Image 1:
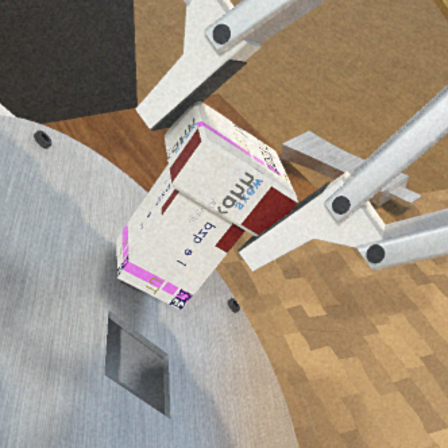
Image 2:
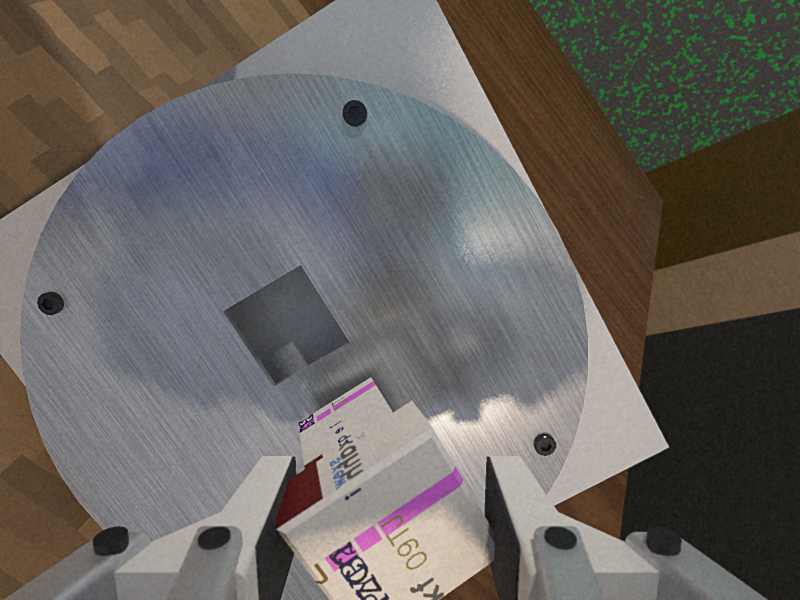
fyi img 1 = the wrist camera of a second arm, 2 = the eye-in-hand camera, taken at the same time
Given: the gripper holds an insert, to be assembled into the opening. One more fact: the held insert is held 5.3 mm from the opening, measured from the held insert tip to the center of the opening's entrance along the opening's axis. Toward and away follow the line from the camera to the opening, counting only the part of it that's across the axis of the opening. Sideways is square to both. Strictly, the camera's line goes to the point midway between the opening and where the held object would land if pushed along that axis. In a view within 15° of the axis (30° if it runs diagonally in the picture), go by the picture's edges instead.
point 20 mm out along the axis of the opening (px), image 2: (267, 349)
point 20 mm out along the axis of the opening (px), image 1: (194, 326)

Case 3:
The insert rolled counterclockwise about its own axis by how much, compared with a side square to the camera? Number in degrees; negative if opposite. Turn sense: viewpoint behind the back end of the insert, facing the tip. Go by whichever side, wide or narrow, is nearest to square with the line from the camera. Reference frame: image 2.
10.0
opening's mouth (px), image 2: (286, 327)
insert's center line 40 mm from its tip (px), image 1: (227, 168)

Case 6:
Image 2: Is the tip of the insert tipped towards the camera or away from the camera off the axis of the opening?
away
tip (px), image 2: (355, 432)

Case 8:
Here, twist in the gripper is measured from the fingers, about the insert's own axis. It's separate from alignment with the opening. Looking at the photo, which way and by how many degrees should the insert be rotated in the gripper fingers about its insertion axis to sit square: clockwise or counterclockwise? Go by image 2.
clockwise, 29.1°

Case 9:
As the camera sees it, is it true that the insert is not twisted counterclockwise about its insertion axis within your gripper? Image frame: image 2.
No
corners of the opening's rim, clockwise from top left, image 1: (108, 309), (168, 354), (170, 419), (104, 374)
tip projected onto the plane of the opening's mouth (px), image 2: (357, 423)
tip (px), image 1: (148, 273)

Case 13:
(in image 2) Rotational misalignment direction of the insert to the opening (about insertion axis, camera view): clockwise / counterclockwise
clockwise

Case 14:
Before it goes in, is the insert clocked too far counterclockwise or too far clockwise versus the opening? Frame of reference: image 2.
clockwise

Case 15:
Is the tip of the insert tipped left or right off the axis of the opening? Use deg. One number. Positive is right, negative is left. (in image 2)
-12.5
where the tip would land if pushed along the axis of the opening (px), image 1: (135, 282)
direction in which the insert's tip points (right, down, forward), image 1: [-0.56, 0.67, 0.49]

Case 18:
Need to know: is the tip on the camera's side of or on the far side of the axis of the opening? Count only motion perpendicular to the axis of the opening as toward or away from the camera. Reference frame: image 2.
far side
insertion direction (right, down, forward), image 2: [0.00, -0.20, 0.98]
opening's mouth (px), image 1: (139, 363)

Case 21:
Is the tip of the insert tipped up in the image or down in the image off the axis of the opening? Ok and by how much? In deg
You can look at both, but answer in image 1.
down, 14.3°

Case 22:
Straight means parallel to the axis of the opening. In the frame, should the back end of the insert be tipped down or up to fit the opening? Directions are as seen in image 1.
down
